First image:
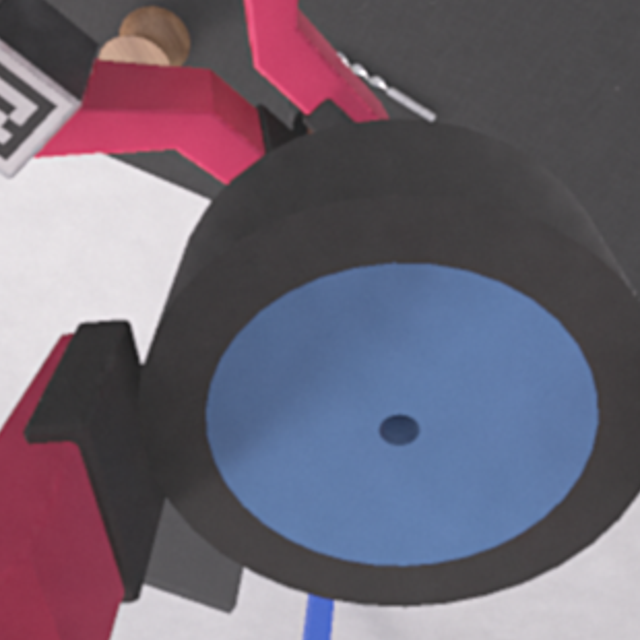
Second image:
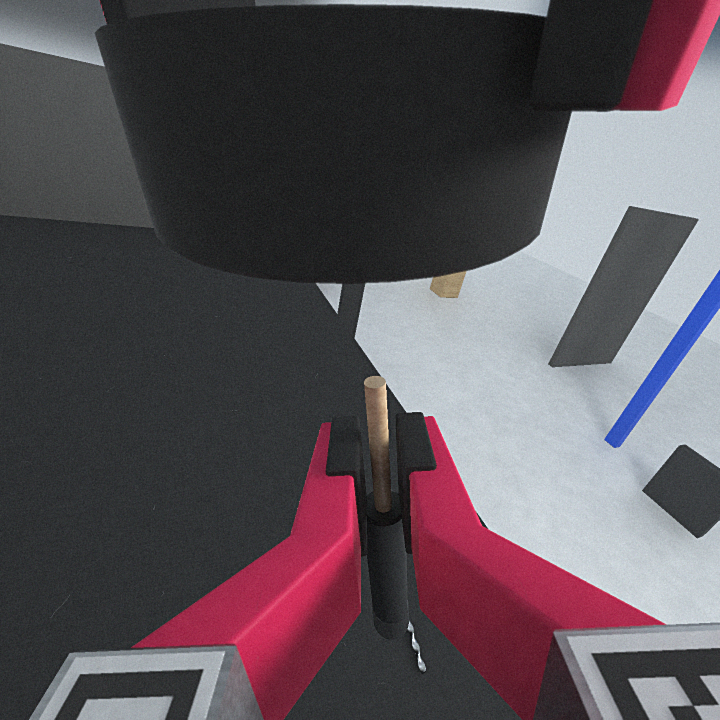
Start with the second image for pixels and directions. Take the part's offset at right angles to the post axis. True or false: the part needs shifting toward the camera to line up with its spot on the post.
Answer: True

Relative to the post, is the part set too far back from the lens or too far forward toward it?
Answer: Too far back from the lens, 4.7 mm.

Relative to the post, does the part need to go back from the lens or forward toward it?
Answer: Forward toward the lens, 4.7 mm.

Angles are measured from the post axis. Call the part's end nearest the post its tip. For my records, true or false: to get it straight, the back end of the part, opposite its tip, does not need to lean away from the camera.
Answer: False

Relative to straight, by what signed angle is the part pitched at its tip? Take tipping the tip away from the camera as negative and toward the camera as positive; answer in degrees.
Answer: -4°

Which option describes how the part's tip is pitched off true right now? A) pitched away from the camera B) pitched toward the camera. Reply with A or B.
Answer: A

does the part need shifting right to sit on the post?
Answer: yes

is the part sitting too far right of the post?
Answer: no

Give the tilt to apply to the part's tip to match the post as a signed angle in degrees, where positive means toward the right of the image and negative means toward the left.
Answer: +4°

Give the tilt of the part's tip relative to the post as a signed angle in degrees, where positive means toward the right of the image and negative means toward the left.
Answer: -4°

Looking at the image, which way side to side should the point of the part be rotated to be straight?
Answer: Right
